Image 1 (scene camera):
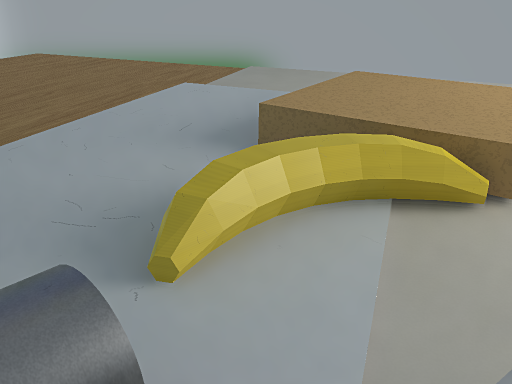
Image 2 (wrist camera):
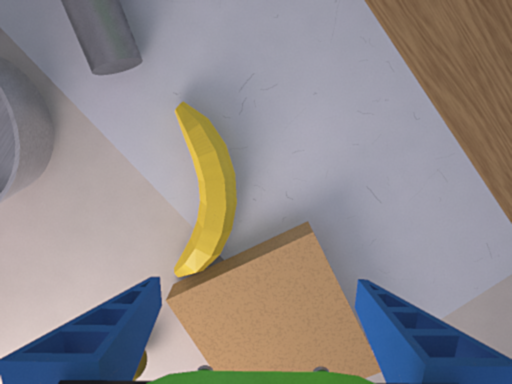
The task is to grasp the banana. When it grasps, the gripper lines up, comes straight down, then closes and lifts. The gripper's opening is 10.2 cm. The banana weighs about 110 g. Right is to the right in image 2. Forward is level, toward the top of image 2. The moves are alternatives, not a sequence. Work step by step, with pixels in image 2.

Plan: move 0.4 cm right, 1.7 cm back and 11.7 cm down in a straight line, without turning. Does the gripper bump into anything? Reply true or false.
Path of the gripper's tip: [258, 292] to [261, 233]
Height above the table: 15.3 cm to 3.6 cm
Nothing is in the way.
Answer: false

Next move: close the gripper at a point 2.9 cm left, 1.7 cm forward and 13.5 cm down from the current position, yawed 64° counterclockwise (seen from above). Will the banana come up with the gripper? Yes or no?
Open fingertips: [204, 237] and [250, 143]
Their height above the table: 1.8 cm
Way in: a finger hits the banana at [207, 244].
Answer: No

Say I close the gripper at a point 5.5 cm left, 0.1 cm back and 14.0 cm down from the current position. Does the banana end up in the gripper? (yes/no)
Open fingertips: [148, 208] and [253, 210]
Their height above the table: 1.3 cm
Way in: clear.
The fingers overlap it by 1.8 cm from their tips.
Width at the pads: 3.8 cm
Once gripped, the pads press on it about 5° from head-on.
Weight: about 110 g
Center of mass: [208, 200], 1.4 cm horizontally from the middle of where it's gripped
The pads can hold that.
Answer: yes
